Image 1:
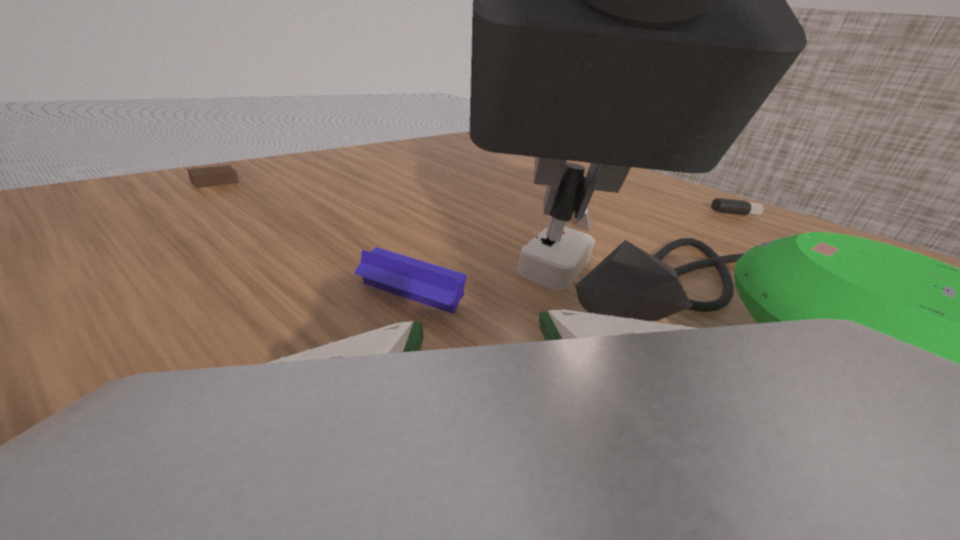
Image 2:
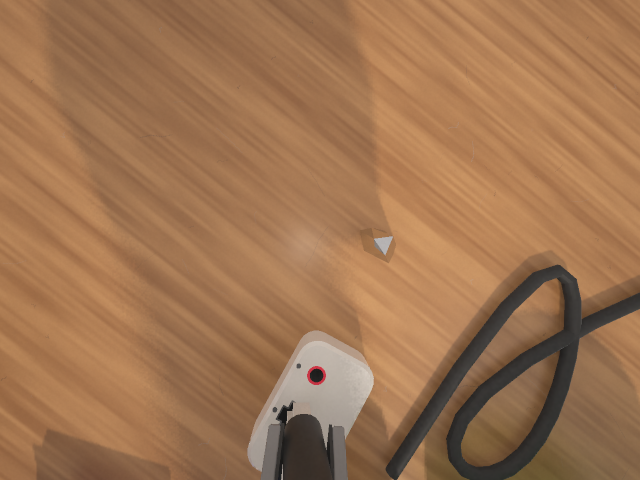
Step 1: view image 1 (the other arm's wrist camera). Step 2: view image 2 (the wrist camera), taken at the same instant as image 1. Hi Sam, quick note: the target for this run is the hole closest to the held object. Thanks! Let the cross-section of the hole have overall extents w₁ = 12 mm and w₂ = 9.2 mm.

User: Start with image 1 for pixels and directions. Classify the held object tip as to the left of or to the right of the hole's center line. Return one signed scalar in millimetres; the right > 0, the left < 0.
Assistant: 2.6
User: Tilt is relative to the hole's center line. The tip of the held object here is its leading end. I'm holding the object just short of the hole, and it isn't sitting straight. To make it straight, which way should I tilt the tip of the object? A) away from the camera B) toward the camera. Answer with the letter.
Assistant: A
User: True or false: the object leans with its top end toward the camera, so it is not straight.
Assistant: False
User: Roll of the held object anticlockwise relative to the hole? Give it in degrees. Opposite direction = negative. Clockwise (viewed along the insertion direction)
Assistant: 27
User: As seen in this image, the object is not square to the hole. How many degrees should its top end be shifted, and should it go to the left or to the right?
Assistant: 3 degrees, to the left
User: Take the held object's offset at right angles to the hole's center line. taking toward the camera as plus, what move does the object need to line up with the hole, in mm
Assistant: +2.8 mm
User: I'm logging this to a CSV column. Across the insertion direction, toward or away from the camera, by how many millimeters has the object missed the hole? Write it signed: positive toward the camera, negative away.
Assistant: -2.8
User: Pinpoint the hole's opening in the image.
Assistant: x=548, y=241
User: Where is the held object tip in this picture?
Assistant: x=553, y=237
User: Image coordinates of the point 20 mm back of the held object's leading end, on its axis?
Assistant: x=562, y=209
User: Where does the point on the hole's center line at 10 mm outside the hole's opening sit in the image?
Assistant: x=552, y=227
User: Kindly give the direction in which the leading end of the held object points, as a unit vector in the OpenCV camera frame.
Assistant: [-0.18, 0.87, 0.46]
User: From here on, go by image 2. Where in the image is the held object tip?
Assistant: x=300, y=417
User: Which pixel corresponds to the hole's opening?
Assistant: x=292, y=419
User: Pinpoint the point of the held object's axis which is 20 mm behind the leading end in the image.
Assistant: x=303, y=447
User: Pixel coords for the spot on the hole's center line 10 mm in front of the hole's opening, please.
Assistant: x=291, y=434
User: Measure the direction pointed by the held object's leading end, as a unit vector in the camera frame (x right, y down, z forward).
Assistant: [-0.12, 0.08, 0.99]
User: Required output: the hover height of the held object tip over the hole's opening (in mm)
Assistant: 2.4 mm
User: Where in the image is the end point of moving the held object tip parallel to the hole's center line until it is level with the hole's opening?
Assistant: x=300, y=413
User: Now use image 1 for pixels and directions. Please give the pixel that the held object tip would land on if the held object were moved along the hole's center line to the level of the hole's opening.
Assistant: x=553, y=240
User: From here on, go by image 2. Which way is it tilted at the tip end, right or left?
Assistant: left
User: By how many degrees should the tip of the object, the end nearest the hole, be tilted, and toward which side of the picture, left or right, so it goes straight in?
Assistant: 3° to the right
